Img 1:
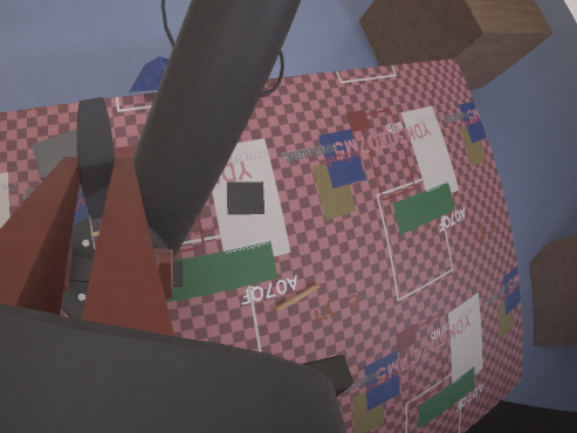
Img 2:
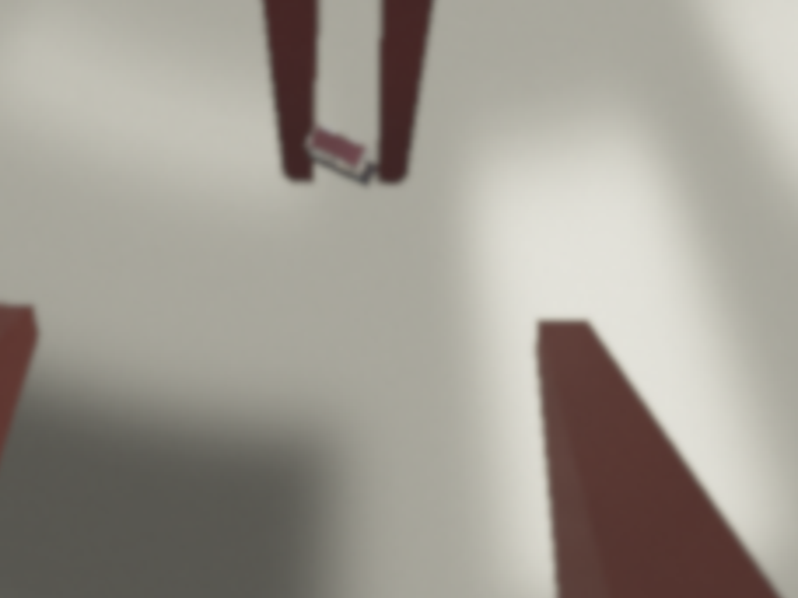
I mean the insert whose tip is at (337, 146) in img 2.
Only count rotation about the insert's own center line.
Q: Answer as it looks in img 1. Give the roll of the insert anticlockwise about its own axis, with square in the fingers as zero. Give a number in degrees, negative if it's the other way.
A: 24
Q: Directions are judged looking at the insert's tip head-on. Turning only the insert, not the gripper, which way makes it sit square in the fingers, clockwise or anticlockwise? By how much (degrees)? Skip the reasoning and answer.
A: anticlockwise, 24°
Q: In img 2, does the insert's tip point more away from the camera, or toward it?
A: toward
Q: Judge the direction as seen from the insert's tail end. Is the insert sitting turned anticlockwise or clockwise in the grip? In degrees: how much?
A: anticlockwise, 24°
